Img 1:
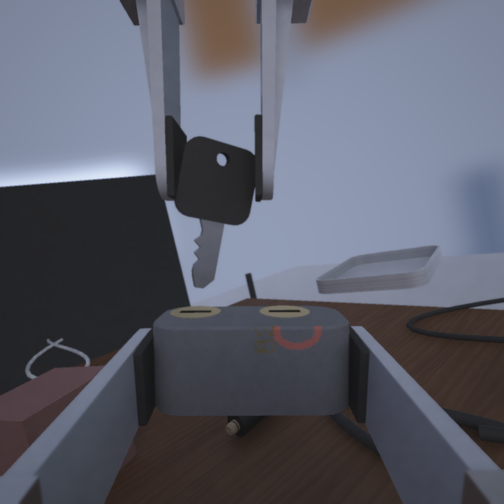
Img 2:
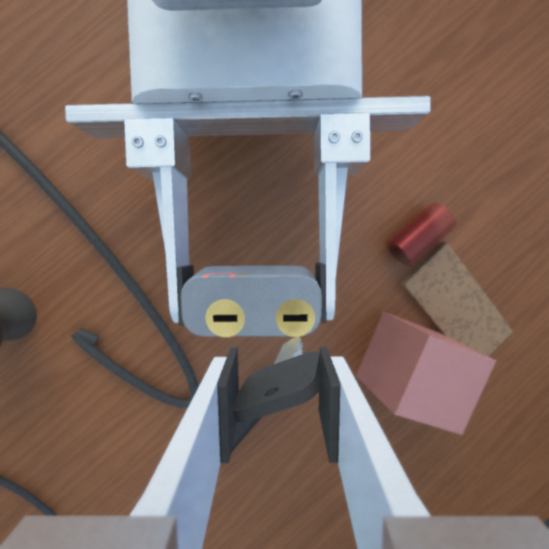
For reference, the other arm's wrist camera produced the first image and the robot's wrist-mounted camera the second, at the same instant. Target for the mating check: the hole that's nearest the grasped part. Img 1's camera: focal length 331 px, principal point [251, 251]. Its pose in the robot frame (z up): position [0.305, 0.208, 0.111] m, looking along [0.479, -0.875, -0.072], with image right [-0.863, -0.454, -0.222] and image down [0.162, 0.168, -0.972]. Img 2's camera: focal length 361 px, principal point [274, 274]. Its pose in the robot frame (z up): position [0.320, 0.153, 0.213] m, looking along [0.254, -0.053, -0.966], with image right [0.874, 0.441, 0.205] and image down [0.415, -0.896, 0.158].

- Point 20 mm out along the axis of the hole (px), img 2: [298, 337]
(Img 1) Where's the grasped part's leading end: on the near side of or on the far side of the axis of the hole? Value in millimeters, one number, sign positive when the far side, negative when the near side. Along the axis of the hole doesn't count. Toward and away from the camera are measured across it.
6.1
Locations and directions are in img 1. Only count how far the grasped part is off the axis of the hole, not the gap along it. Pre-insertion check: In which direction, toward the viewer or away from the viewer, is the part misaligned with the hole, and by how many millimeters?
Away from the viewer, 6.1 mm
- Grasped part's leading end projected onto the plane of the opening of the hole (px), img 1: [198, 306]
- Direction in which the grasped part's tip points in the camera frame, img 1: [-0.19, 0.98, 0.05]
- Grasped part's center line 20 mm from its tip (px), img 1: [210, 222]
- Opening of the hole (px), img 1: [195, 311]
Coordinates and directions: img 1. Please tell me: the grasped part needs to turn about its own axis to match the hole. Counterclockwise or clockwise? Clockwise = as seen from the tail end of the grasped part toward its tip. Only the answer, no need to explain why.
Clockwise
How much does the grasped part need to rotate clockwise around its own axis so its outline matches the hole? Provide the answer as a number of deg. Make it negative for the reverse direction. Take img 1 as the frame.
24
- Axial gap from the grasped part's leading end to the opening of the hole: 6.0 mm
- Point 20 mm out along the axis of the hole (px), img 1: [194, 241]
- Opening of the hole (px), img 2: [295, 318]
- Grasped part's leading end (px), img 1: [198, 287]
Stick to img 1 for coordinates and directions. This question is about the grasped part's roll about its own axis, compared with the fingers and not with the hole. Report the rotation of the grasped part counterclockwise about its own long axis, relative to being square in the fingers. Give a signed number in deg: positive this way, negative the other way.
24
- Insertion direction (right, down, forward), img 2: [0.01, -0.18, 0.98]
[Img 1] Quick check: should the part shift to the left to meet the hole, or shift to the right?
It should shift to the left.
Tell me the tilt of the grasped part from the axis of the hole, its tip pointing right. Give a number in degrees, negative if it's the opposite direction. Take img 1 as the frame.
-11
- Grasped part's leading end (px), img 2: [296, 340]
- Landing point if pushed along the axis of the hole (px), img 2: [295, 334]
